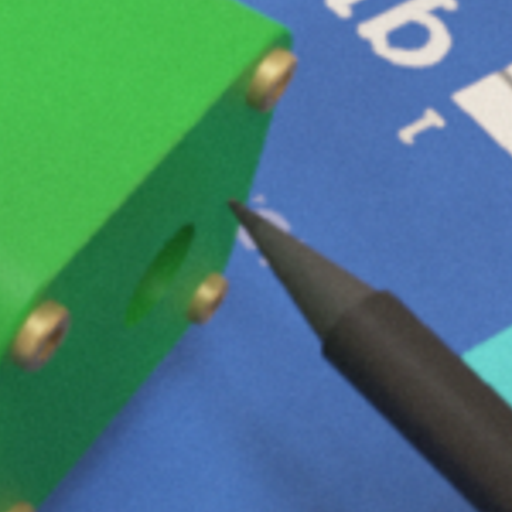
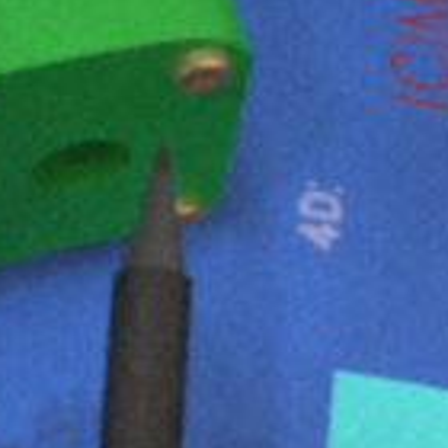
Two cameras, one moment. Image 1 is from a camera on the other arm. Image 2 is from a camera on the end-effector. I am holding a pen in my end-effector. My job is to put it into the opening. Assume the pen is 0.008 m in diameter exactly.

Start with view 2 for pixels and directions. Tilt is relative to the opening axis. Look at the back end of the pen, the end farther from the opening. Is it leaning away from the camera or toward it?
Toward it
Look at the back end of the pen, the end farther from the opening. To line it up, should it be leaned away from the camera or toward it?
Away
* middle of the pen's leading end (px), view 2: (163, 146)
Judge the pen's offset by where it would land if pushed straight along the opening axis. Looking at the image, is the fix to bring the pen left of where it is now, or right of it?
The fix is to bring it left.
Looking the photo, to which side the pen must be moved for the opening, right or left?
Left
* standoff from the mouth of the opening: 0.001 m
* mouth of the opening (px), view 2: (81, 166)
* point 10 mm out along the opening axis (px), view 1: (255, 335)
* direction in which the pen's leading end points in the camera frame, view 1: [-0.55, -0.65, 0.53]
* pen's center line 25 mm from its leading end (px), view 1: (431, 397)
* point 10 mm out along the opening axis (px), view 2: (102, 245)
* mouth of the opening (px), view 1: (159, 275)
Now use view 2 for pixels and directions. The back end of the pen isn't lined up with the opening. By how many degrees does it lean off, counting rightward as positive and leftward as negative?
-17°
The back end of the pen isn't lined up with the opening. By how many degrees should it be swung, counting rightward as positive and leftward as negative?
+17°
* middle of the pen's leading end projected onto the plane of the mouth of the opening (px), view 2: (159, 135)
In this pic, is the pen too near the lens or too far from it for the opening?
Too near
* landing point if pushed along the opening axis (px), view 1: (217, 193)
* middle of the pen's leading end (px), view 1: (230, 201)
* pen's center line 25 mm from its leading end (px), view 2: (146, 362)
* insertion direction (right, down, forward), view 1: [-0.77, -0.51, 0.38]
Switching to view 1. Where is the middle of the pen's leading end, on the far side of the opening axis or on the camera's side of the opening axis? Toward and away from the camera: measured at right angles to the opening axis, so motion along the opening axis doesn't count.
far side
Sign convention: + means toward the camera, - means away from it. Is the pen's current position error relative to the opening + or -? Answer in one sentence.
The error is -.
